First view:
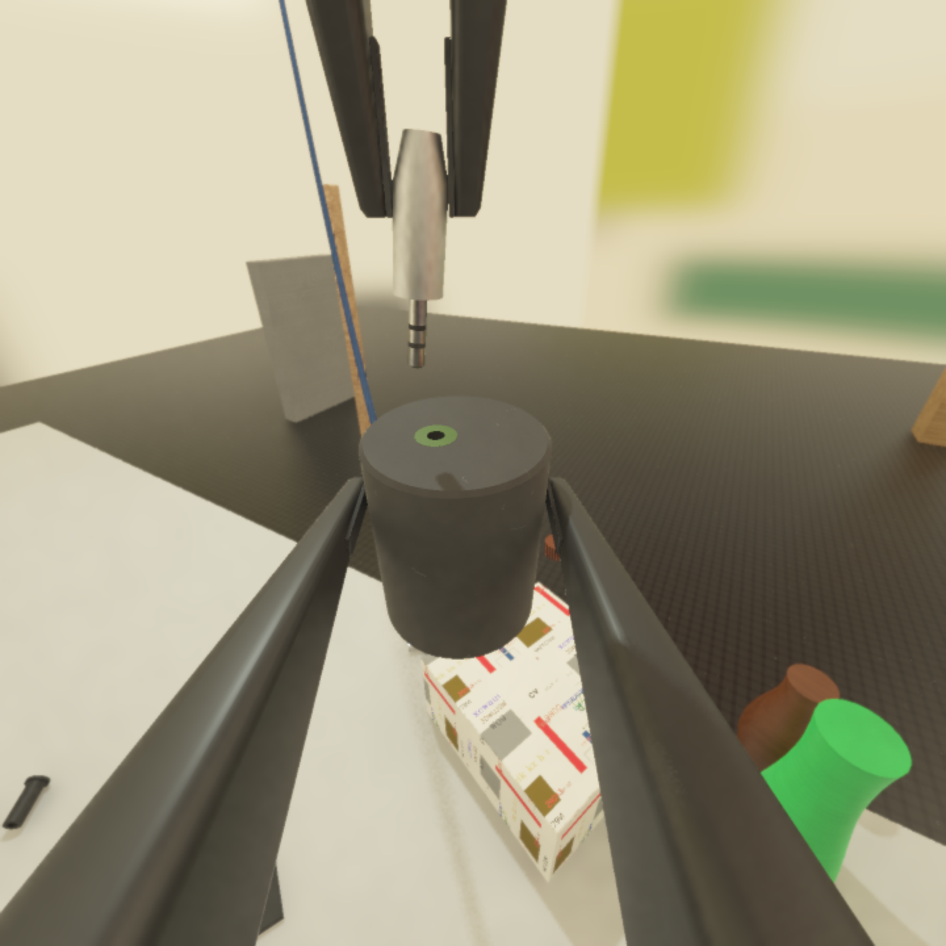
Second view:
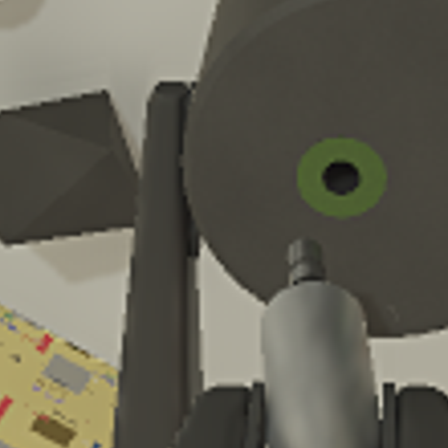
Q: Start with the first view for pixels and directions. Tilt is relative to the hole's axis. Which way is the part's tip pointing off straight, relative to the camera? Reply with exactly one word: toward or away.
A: toward
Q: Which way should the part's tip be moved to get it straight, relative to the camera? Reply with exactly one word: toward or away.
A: away
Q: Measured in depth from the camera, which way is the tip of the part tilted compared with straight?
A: Toward the camera
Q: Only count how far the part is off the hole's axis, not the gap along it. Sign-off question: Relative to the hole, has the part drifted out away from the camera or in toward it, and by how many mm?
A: Out away from the camera, 1 mm
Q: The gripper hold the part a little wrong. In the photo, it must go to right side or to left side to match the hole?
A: Right side
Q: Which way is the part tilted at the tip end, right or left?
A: Left
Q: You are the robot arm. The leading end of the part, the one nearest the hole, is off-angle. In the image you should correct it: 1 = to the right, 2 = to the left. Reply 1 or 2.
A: 1
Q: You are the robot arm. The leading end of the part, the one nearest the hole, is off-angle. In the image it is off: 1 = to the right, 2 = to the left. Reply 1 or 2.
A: 2
